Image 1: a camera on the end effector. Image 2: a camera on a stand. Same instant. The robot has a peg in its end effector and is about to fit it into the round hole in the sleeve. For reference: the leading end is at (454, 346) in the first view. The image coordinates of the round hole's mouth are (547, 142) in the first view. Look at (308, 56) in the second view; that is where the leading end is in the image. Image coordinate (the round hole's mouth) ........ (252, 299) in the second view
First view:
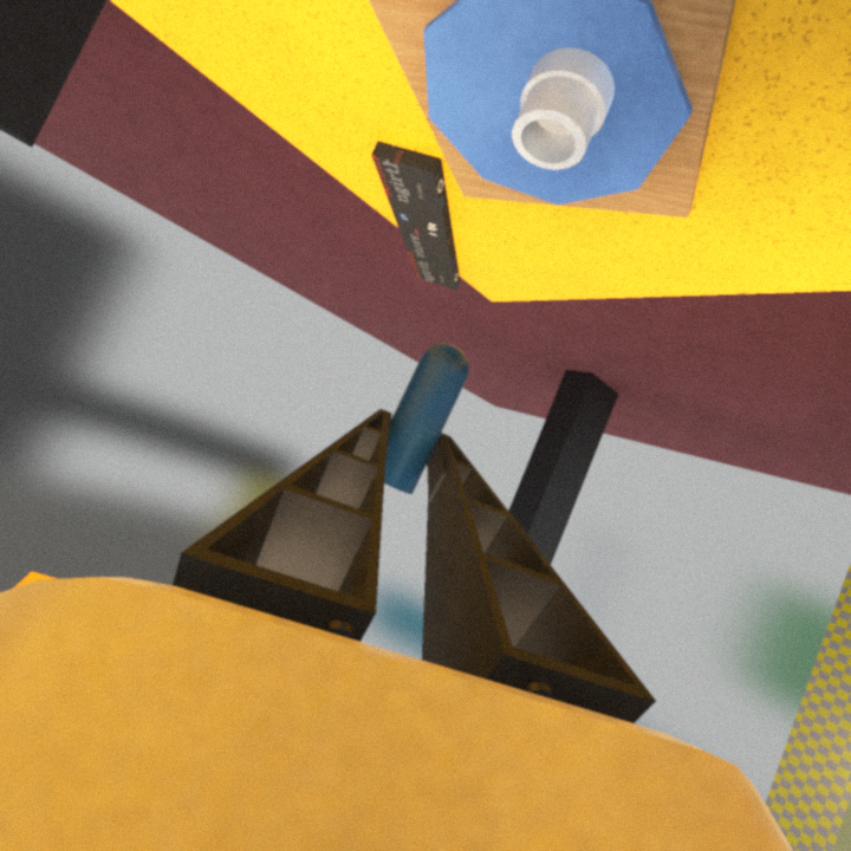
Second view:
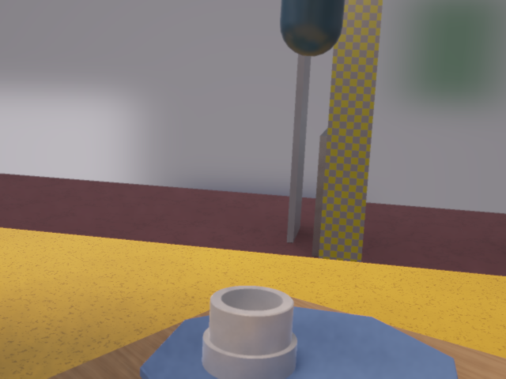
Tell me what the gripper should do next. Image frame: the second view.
Swing the peg's tail end 2 deg away from the camera, pivoting on its leading end. Move the peg 14.3 mm left and 5.5 mm toward the camera. Then guide it straight in.

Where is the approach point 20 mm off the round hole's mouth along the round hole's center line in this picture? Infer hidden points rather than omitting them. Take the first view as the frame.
(527, 189)

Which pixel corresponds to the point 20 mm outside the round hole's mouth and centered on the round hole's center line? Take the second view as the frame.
(254, 243)

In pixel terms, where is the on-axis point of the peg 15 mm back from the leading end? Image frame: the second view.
(312, 8)

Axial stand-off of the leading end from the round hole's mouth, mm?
83.0 mm

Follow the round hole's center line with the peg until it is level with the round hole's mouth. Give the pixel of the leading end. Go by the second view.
(293, 296)

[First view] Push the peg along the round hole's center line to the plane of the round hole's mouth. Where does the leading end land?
(531, 165)

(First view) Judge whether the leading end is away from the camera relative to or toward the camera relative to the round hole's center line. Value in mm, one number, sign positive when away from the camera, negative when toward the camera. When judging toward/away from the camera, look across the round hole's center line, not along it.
15.2

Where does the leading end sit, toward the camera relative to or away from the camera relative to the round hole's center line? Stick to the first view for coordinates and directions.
away

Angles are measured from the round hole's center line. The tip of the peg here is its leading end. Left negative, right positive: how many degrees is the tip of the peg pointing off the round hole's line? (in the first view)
2°

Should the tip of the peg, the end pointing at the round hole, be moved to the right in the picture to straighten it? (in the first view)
No
